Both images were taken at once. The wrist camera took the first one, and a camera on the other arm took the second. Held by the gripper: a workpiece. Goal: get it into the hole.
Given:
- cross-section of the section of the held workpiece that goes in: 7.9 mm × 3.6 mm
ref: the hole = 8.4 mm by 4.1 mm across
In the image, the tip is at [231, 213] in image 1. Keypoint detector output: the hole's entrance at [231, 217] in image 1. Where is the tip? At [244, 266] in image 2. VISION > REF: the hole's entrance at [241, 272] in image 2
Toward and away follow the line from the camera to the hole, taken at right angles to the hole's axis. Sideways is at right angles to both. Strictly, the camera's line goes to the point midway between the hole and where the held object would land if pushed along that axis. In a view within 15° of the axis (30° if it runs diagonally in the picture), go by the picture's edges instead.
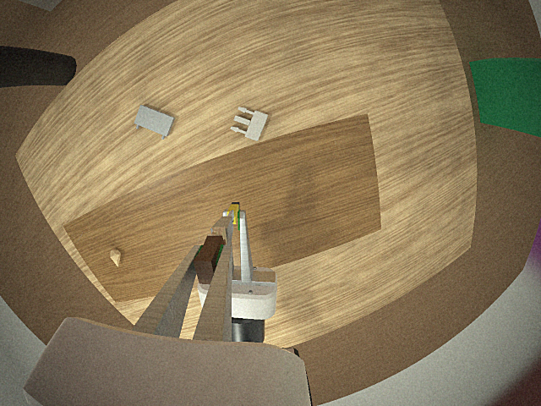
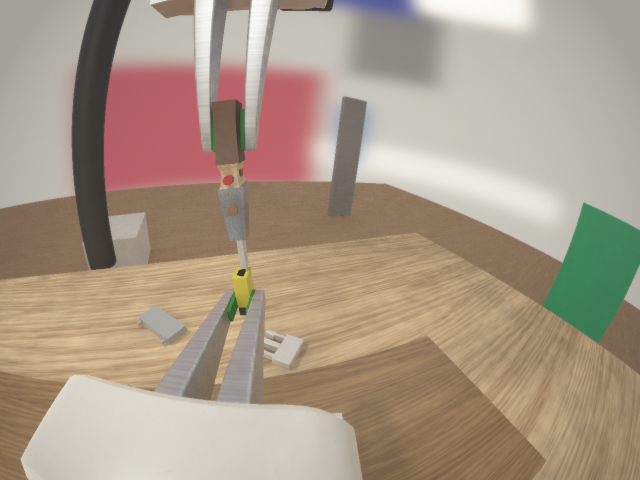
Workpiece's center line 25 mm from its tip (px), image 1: [225, 226]
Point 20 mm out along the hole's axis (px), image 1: [226, 228]
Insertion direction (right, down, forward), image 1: [0.04, -0.37, 0.93]
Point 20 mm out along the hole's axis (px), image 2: [235, 236]
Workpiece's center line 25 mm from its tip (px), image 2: [238, 221]
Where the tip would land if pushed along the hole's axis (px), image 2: [245, 268]
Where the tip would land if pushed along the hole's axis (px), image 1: [232, 213]
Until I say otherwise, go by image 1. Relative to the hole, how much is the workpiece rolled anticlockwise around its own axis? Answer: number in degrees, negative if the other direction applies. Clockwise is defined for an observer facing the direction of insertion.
+3.9
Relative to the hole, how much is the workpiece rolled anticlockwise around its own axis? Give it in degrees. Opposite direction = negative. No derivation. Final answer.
+3.9
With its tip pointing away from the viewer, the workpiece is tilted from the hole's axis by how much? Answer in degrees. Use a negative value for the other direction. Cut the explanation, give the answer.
0.0
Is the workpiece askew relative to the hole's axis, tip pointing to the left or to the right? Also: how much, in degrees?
0.0 degrees
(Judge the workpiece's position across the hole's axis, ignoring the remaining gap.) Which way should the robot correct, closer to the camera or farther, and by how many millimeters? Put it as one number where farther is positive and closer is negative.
+4.7 mm
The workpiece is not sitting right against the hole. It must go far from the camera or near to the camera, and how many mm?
Far from the camera, by 4.7 mm.
